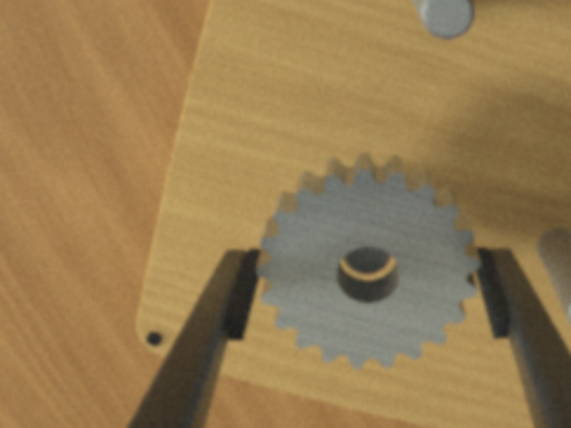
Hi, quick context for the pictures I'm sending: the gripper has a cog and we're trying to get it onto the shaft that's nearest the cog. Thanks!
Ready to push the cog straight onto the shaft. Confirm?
No. Move the cog 0.8 mm farther from the camera. Then slide it straight on.

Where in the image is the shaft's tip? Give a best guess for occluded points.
[366, 254]

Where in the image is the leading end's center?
[368, 253]

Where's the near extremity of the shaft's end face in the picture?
[366, 235]

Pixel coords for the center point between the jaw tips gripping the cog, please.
[368, 258]

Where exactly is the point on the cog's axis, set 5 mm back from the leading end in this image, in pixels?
[368, 265]

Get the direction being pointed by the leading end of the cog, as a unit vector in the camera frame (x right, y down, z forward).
[0.00, -0.34, 0.94]

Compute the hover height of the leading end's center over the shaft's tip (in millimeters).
1.1 mm

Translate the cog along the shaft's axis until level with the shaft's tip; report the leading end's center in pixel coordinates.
[368, 250]
